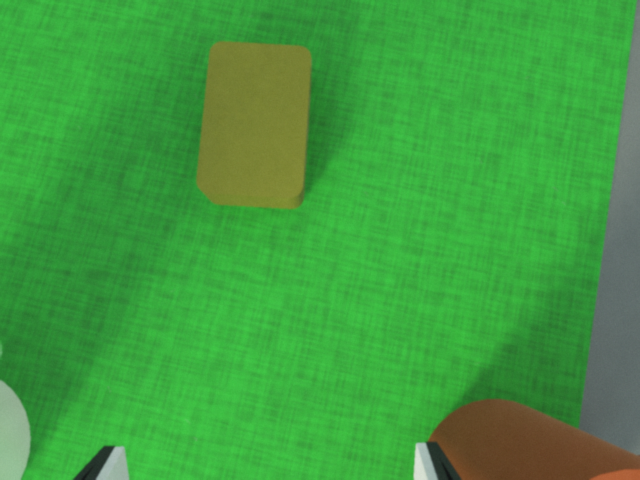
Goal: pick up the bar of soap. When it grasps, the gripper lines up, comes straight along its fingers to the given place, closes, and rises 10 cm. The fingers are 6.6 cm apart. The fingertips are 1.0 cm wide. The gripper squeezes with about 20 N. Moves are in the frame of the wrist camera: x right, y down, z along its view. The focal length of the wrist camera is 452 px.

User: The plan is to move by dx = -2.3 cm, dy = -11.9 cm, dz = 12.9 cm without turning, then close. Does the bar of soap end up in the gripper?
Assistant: Yes

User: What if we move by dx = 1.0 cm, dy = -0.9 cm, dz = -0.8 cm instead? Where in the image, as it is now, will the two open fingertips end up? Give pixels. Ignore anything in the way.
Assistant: (161, 439) and (470, 435)

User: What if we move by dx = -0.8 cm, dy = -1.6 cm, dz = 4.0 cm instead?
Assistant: (155, 350) and (363, 348)

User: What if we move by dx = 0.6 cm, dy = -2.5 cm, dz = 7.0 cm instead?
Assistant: (220, 307) and (391, 305)

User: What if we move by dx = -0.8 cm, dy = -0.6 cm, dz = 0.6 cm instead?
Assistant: (104, 425) and (376, 421)
